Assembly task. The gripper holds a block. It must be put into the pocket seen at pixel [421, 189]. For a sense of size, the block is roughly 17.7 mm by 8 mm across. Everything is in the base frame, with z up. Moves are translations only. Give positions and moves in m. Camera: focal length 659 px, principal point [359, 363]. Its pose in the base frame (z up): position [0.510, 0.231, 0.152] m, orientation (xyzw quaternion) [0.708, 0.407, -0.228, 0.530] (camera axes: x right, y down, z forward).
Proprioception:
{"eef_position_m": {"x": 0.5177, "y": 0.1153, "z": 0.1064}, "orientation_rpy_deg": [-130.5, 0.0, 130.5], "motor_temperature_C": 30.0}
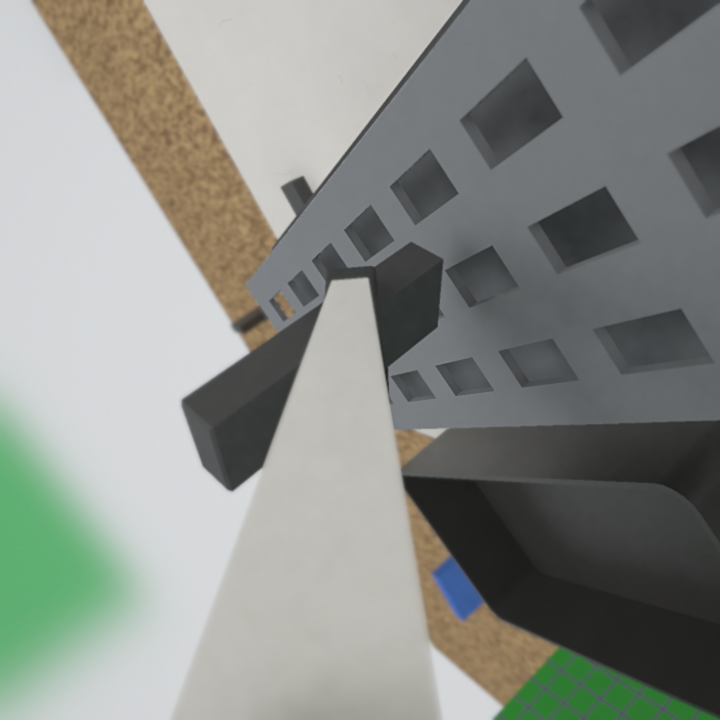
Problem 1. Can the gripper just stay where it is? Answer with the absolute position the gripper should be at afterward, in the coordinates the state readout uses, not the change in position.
{"x": 0.5177, "y": 0.1153, "z": 0.1064}
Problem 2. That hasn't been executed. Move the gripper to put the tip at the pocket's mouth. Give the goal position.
{"x": 0.5018, "y": 0.1195, "z": 0.0980}
